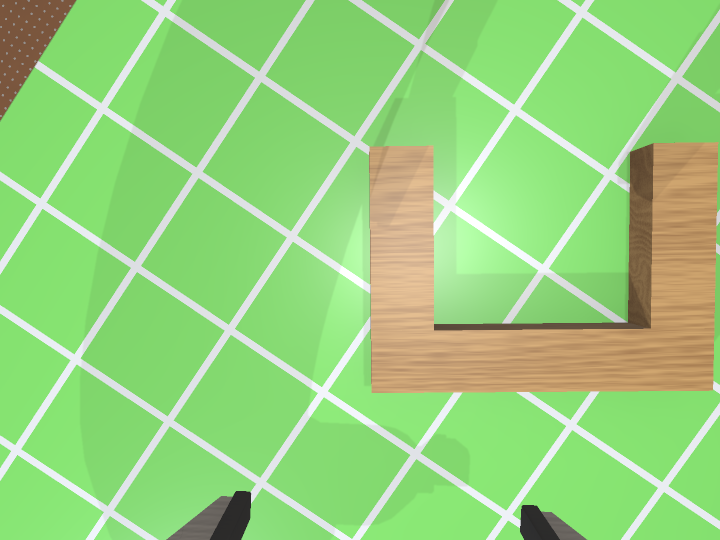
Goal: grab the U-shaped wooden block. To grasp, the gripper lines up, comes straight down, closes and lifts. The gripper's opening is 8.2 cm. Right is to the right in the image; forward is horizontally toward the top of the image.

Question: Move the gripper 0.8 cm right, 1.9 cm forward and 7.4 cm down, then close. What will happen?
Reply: A finger hits the U-shaped wooden block on the way in.

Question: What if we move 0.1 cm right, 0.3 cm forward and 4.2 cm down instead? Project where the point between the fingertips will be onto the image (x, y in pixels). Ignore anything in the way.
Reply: (382, 444)

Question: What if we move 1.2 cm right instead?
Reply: (423, 511)

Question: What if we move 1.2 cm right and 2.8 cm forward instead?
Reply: (424, 422)

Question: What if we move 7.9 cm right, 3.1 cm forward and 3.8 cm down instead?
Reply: (588, 378)

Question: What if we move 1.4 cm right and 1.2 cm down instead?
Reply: (425, 491)

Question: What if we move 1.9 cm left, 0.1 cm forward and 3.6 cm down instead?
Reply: (331, 455)

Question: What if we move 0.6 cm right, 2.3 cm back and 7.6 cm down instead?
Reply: (390, 468)

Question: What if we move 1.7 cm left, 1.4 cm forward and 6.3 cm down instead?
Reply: (340, 401)
